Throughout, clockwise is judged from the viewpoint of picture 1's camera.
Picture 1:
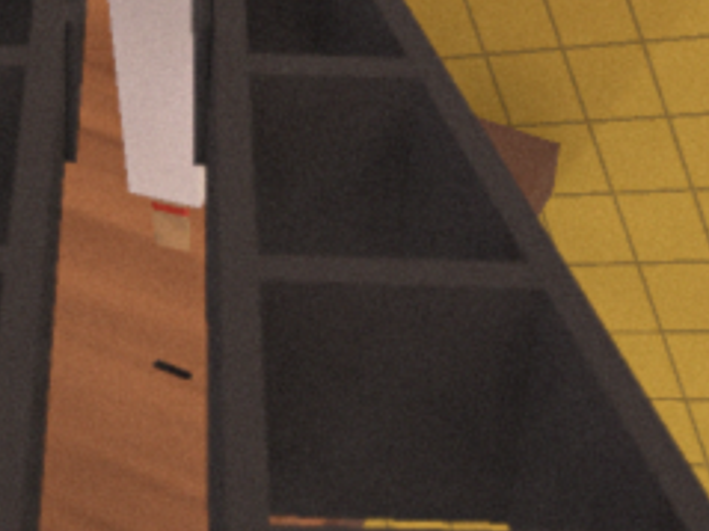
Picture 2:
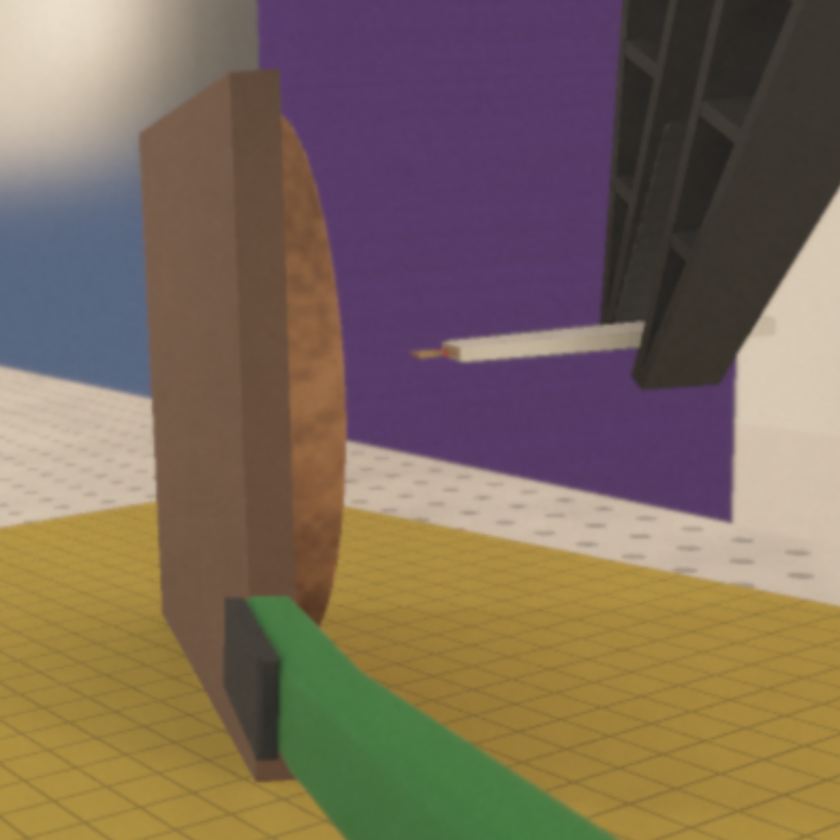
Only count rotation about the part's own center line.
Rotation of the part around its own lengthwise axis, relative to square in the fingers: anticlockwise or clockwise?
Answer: clockwise
